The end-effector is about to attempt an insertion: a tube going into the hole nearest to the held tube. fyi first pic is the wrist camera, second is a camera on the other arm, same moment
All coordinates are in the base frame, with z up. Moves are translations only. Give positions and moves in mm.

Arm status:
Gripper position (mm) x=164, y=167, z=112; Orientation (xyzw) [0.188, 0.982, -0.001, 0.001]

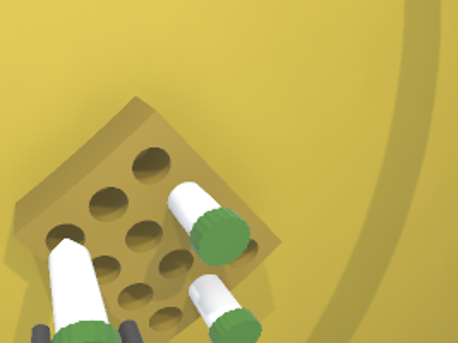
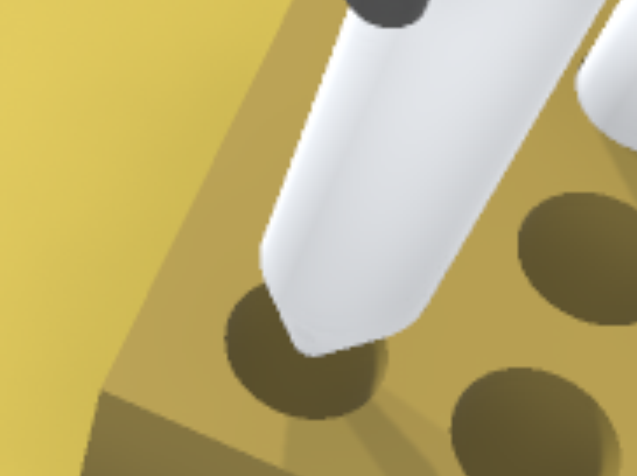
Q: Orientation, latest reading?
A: [0.188, 0.982, -0.001, 0.001]
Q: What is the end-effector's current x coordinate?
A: 164
